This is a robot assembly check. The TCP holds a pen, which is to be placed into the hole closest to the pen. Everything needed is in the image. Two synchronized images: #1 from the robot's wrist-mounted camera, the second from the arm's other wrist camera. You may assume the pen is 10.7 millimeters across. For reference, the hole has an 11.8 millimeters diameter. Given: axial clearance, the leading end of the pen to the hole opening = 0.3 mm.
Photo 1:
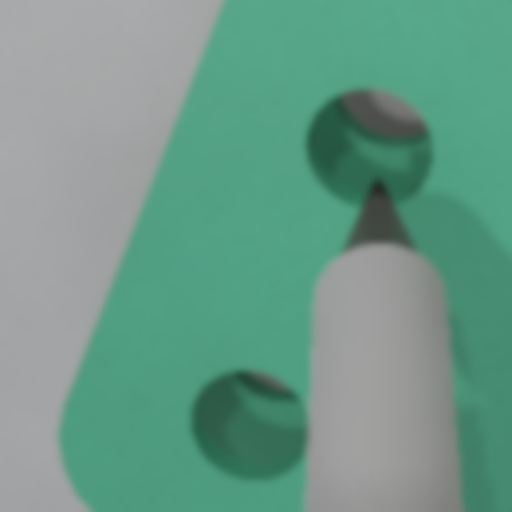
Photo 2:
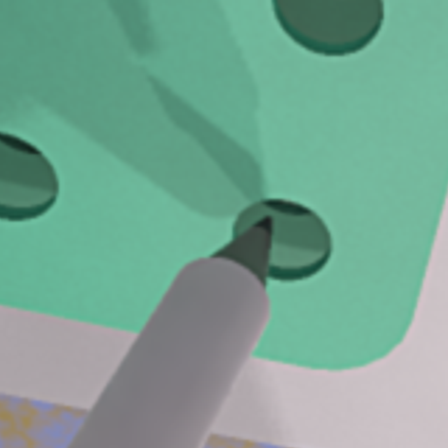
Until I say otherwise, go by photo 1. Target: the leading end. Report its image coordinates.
(377, 184)
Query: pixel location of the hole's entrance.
(369, 149)
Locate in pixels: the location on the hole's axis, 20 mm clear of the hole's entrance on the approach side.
(331, 245)
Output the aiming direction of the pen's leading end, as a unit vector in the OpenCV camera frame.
[-0.02, -0.35, 0.94]
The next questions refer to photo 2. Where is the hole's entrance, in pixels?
(282, 240)
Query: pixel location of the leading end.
(269, 219)
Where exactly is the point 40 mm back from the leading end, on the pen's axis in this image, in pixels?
(158, 409)
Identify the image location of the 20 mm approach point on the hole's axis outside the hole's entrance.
(266, 343)
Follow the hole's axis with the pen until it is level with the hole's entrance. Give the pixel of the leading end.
(269, 218)
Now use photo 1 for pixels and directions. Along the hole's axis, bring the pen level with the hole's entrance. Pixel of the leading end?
(378, 183)
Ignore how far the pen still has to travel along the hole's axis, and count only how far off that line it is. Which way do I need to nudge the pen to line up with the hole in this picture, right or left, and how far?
Left, 1.8 mm
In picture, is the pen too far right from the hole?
Yes
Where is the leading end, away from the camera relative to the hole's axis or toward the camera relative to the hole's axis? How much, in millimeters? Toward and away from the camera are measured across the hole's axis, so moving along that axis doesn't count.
Away, 2.8 mm
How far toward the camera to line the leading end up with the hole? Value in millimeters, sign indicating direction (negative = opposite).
2.8
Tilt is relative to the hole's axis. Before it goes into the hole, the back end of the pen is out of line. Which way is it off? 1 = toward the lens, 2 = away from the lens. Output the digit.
2
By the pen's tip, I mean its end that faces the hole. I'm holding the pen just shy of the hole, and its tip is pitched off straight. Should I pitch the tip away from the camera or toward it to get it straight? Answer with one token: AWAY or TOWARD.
AWAY
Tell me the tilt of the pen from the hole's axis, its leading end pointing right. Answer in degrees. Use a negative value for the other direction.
-11
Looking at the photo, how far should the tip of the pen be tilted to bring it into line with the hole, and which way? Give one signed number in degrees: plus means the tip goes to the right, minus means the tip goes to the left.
11°
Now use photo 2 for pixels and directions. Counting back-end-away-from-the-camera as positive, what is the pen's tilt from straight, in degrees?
-3 degrees
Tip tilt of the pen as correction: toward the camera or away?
As correction, the tip should be tilted 3° toward the camera.
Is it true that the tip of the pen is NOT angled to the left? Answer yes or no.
yes
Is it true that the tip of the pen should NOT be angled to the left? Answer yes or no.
no
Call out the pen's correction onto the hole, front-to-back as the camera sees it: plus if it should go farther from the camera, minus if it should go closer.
+2.8 mm
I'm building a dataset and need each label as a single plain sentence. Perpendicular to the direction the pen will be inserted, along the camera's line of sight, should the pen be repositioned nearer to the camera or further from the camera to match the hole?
It should be repositioned further from the camera.
